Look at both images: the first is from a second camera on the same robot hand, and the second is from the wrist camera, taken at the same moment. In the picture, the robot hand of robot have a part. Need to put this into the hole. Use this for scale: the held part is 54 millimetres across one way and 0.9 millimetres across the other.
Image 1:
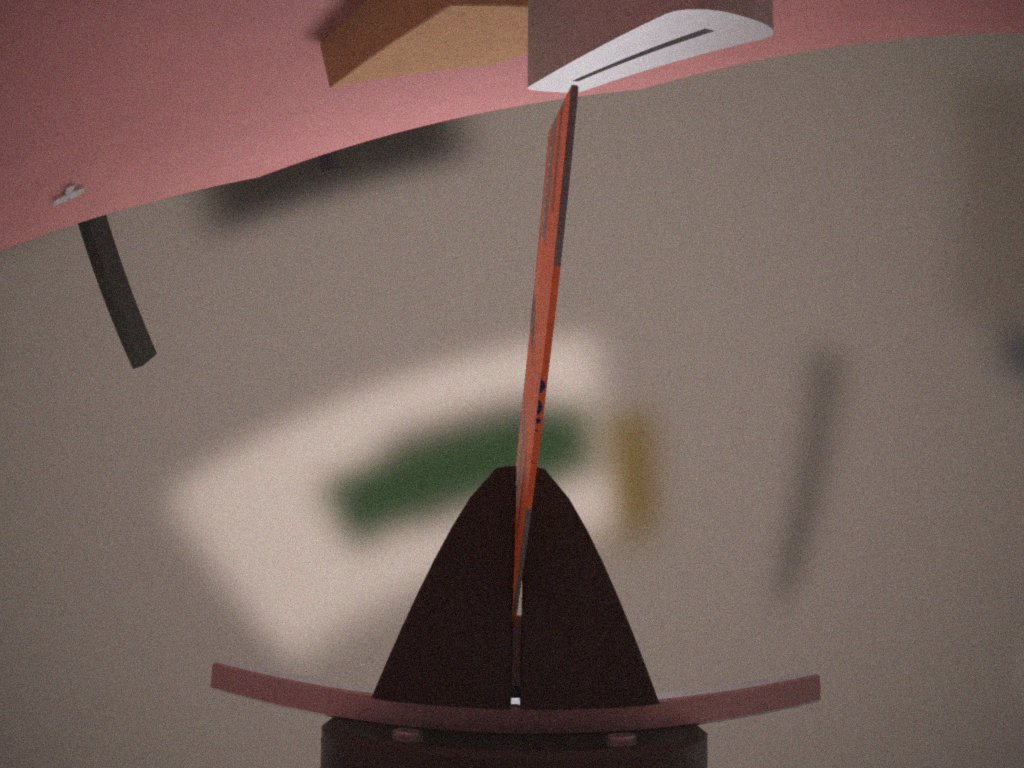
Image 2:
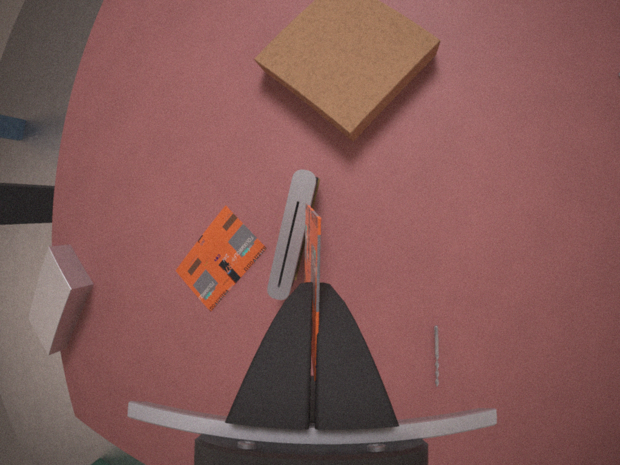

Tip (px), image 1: (559, 114)
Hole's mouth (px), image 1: (624, 60)
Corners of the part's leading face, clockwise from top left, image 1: (570, 86), (577, 87), (553, 130), (549, 130)
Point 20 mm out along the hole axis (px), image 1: (621, 170)
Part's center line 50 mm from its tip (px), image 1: (531, 388)
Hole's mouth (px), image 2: (288, 245)
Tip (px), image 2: (305, 250)
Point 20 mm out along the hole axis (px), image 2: (284, 250)
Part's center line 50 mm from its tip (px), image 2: (310, 274)
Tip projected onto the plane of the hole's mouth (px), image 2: (306, 247)
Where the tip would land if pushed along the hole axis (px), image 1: (559, 55)
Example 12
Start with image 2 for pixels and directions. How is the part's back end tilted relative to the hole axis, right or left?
Right
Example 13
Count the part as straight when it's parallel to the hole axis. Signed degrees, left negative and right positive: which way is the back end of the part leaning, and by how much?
+4°
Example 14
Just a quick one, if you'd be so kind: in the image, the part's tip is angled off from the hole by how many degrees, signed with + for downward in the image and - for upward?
-3°
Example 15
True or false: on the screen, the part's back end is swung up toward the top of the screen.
False
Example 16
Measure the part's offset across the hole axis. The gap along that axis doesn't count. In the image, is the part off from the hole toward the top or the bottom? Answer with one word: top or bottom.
bottom
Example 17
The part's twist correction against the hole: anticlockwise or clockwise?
The twist correction is clockwise.
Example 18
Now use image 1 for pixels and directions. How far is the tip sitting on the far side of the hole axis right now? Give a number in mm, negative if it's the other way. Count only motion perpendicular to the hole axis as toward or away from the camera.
-2.5
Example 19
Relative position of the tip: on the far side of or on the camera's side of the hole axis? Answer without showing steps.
Camera's side
